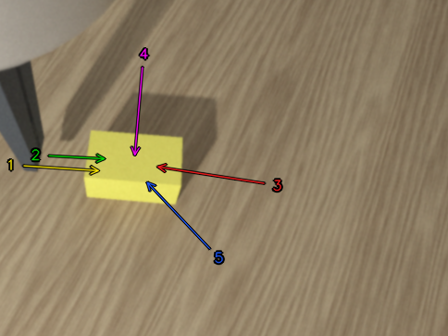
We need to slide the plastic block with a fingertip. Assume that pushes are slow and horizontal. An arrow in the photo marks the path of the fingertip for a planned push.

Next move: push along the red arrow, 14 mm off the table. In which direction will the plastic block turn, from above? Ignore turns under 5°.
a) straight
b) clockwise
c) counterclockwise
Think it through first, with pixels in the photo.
The push goes from [264, 183] to [158, 166].
In the photo, it goes mostly left.
The center of mass is at [133, 167]. Projected to the push's height, it's at [134, 162].
The push's line passes through the center of mass.
Pushing left, through the center of mass, slides it with almost no turn.
Answer: a
